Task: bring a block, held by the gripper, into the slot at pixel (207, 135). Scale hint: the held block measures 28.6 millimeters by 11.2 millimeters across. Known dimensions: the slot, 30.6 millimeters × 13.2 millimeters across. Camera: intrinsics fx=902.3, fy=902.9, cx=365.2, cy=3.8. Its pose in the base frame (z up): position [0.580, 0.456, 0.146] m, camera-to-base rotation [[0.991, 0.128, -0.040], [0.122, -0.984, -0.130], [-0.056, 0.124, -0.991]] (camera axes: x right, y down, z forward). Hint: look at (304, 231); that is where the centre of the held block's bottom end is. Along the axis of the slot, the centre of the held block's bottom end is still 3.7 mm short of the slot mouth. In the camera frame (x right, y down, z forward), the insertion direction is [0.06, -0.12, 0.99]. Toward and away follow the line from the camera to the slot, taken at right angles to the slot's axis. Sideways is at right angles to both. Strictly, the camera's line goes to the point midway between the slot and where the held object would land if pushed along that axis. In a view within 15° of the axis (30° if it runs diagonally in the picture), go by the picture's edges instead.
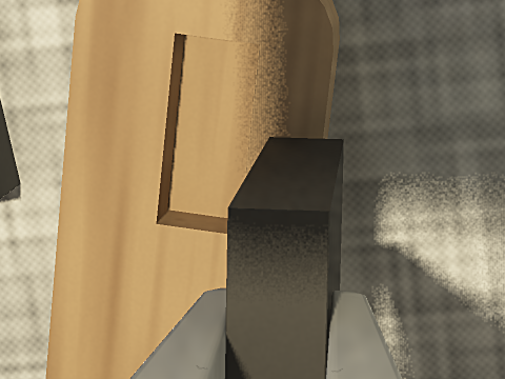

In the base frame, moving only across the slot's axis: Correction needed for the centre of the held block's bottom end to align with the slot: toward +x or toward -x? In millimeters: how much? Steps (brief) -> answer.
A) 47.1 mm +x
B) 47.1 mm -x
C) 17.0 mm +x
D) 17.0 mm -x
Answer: Move to the right ≈ -20.1 mm, along [0.93, -0.37, 0.00]
Move further from the camera ≈ -4.5 mm, along [-0.37, -0.93, 0.00]
x: -20.1 × 0.93 + -4.5 × -0.37 = -17.0 mm
=> D

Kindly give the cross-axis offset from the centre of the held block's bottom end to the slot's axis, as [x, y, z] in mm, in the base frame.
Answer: [-17.0, 11.6, 0.0]

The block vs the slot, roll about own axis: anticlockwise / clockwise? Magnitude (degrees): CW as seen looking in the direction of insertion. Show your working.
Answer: Across its leading end, its midline runs from (267, 230) to (341, 232)
Matched to the slot, that would run from (267, 226) to (341, 236)
So it's rolled about 6° anticlockwise
=> 6° anticlockwise

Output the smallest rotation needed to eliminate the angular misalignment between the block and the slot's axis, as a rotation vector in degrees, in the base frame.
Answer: [4, -2, 0]

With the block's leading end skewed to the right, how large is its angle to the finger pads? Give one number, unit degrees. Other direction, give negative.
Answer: 1

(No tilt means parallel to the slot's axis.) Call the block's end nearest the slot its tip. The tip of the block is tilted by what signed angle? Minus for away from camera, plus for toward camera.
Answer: -4°

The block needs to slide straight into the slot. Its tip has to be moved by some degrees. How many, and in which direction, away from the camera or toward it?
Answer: 4 degrees, toward the camera.

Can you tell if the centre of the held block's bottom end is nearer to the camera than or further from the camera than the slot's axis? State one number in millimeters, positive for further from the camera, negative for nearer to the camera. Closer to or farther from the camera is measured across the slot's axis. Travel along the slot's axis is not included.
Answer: 4.5

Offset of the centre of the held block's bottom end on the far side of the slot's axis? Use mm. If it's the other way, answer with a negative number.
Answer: 4.5

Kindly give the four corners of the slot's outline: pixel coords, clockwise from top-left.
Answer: (174, 33), (259, 44), (238, 235), (156, 224)

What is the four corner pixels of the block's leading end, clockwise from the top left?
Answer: (269, 136), (343, 139), (339, 324), (265, 322)

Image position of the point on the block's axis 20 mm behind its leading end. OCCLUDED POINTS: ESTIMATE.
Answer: (291, 279)

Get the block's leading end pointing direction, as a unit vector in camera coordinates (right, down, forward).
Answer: [0.02, -0.06, 1.00]

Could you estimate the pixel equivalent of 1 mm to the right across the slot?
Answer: 6.5

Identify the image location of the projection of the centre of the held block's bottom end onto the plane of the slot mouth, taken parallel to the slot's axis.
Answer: (307, 222)

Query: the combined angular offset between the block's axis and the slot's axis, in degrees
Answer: 4
